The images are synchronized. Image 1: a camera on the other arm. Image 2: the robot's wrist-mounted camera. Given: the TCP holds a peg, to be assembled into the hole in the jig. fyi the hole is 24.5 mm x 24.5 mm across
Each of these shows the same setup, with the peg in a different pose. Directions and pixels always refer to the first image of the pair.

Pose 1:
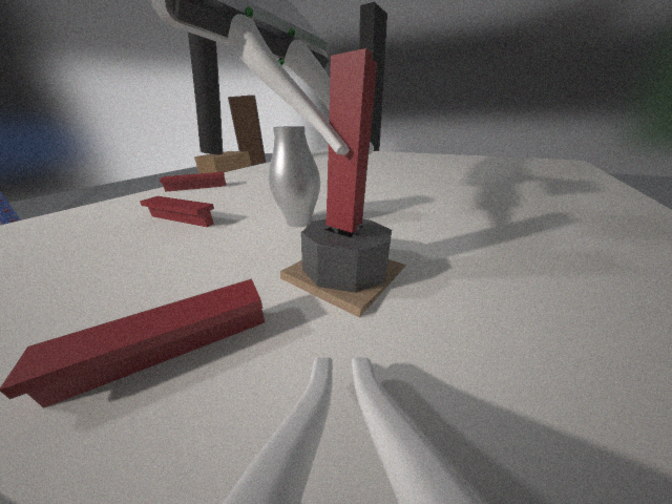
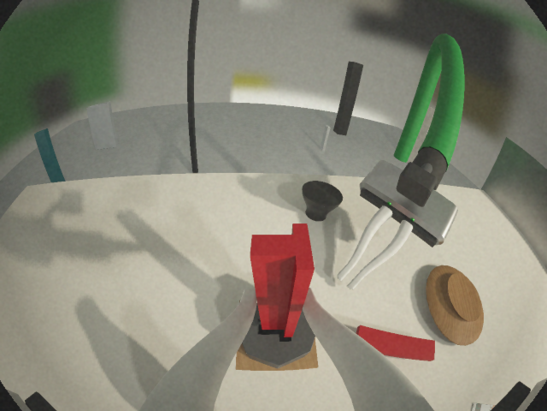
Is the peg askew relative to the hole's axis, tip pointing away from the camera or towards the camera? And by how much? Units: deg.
Towards, 1 degree
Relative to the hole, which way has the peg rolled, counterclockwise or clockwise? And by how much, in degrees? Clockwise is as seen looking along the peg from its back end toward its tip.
Clockwise, 1 degree
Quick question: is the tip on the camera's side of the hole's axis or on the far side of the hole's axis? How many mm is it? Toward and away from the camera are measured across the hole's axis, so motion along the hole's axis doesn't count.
Camera's side, 2.4 mm
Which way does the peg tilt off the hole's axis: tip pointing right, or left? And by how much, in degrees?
Left, 1 degree
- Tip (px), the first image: [348, 225]
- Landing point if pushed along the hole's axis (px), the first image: [347, 230]
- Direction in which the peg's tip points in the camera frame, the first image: [-0.04, 0.91, 0.41]
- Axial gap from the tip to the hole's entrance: 3.9 mm

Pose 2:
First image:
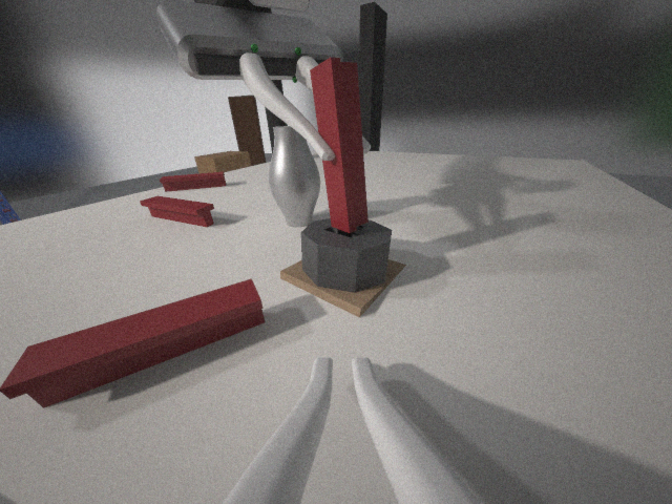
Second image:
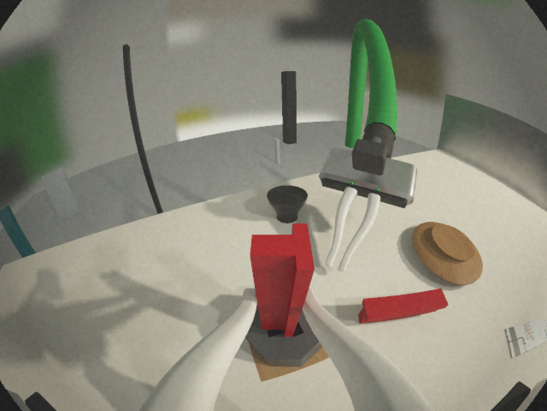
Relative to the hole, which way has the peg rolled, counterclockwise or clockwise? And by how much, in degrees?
Clockwise, 19 degrees
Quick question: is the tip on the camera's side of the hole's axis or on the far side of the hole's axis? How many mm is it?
Far side, 1.8 mm
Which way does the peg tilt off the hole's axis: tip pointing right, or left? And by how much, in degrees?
Right, 9 degrees
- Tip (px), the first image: [352, 225]
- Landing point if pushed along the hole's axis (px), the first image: [352, 228]
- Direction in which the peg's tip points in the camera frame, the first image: [0.12, 0.90, 0.42]
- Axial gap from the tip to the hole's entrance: 2.4 mm

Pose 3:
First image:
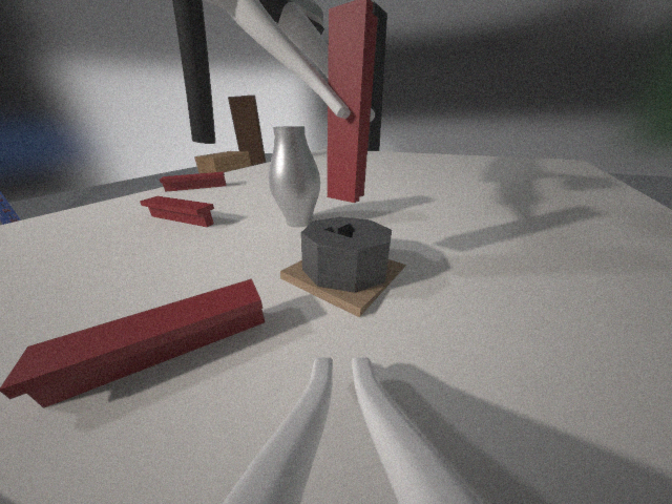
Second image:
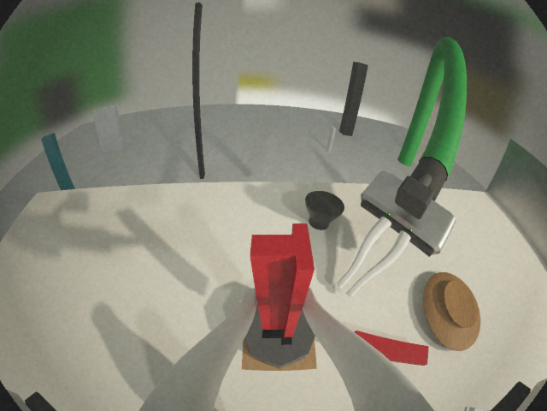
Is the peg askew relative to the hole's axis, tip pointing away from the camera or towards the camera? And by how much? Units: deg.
0 degrees
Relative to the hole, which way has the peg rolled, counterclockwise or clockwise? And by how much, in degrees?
0 degrees
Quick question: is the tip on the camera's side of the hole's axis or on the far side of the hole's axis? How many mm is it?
0.0 mm
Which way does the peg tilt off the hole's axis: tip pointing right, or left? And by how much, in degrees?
0 degrees
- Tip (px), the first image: [349, 197]
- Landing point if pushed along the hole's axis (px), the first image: [347, 229]
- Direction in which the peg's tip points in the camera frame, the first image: [-0.03, 0.90, 0.43]
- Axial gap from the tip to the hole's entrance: 22.6 mm

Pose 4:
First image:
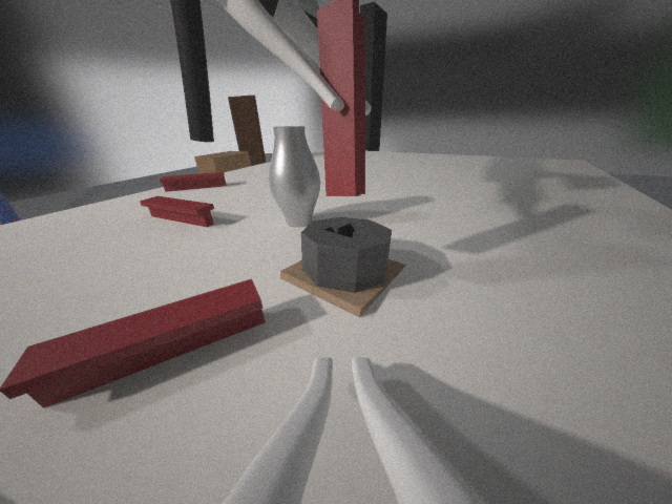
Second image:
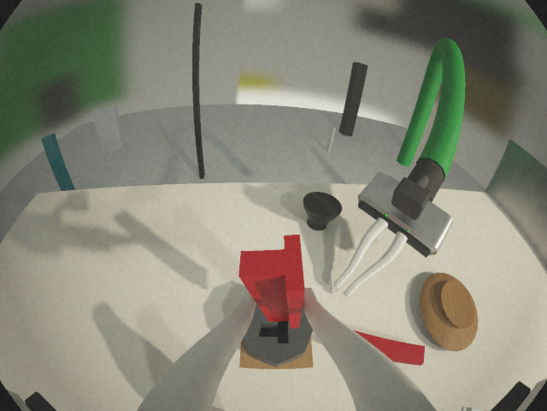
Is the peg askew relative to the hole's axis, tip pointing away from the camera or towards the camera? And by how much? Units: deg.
Towards, 9 degrees
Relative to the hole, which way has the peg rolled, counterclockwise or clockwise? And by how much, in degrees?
0 degrees
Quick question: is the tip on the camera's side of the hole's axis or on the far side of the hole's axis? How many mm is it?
Camera's side, 8.9 mm
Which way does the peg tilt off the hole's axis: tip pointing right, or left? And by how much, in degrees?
Right, 4 degrees
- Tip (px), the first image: [350, 195]
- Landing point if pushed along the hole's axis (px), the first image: [348, 233]
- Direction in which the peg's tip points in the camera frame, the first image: [0.04, 0.96, 0.28]
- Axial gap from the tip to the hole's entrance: 26.0 mm
